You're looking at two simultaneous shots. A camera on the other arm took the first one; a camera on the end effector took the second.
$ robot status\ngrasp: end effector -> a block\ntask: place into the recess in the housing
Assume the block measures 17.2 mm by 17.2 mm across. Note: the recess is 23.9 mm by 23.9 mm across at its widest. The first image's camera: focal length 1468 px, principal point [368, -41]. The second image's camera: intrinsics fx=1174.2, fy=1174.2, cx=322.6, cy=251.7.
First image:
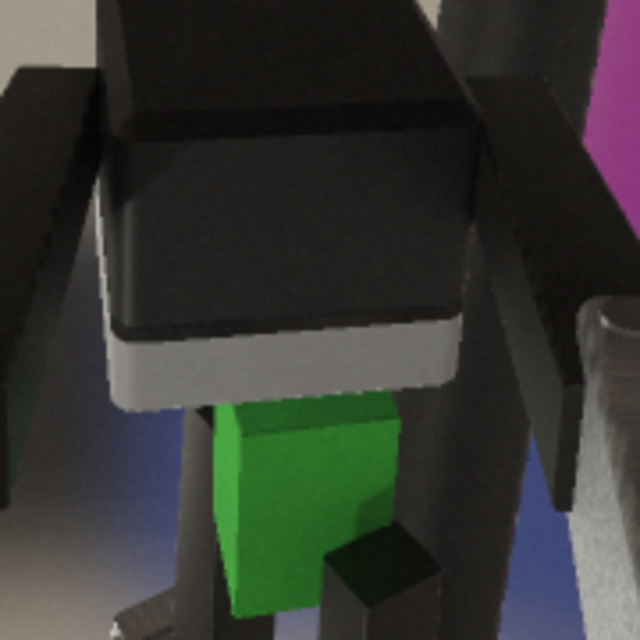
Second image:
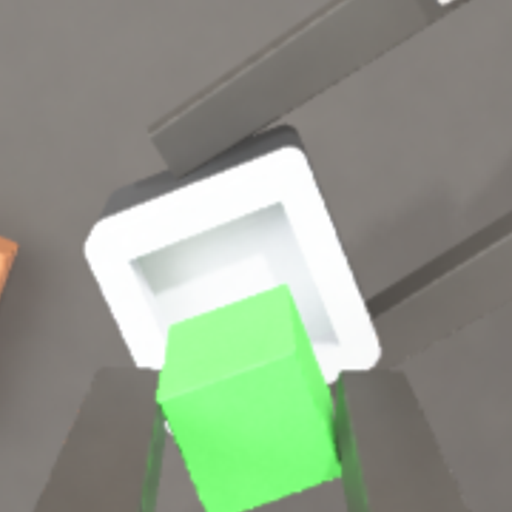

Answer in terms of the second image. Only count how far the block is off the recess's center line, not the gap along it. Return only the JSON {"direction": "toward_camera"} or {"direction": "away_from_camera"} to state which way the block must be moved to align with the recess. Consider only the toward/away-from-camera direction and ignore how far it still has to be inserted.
{"direction": "toward_camera"}
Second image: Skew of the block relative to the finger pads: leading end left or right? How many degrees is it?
0.2° left
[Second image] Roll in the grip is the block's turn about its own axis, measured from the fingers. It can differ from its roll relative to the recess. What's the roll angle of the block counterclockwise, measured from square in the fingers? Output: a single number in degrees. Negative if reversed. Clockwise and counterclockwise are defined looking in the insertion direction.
+22.1
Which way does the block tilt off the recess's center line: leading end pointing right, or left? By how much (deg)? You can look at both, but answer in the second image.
0.2° left
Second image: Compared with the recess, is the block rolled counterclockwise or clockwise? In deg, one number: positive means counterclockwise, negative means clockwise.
-1.3
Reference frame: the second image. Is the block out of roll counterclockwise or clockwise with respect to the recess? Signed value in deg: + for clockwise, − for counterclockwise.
+1.3
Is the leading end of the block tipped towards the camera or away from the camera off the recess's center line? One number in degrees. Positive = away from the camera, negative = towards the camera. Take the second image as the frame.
-0.6
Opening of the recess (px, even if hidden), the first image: [265, 295]
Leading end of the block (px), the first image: [305, 373]
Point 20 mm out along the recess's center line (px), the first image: [257, 445]
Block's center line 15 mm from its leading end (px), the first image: [299, 480]
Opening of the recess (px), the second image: [235, 303]
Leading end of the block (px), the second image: [250, 357]
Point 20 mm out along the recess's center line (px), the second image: [235, 352]
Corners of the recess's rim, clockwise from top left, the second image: [126, 260], [281, 199], [341, 345], [192, 402]
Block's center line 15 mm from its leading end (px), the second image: [251, 401]
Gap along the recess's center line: 10.4 mm
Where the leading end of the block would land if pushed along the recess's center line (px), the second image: [249, 332]
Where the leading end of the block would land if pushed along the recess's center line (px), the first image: [310, 293]
